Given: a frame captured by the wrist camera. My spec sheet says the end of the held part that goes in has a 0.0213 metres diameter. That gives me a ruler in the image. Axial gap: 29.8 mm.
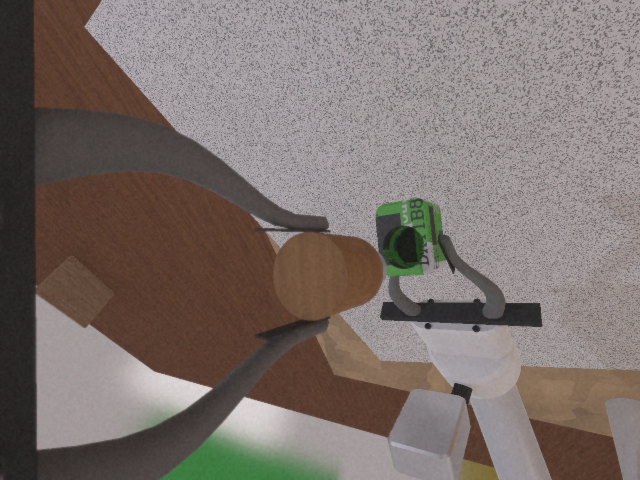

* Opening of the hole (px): (402, 247)
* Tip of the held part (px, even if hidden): (366, 269)
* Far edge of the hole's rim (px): (382, 249)
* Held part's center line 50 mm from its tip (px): (313, 275)
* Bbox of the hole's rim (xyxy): [382, 225, 424, 268]
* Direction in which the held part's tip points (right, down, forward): [0.51, 0.04, 0.86]
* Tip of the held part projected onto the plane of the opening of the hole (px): (391, 265)
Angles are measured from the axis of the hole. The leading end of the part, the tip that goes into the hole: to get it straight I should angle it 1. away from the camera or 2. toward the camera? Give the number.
2
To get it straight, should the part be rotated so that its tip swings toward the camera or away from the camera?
Toward the camera
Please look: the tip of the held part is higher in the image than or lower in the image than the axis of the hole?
Lower
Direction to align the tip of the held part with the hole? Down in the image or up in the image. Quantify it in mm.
Up, 9.2 mm
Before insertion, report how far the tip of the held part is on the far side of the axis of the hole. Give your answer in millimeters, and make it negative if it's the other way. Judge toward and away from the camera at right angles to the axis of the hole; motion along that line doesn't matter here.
8.2
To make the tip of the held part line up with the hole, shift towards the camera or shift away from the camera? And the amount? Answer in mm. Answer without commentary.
Towards, 8.2 mm
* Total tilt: 6°
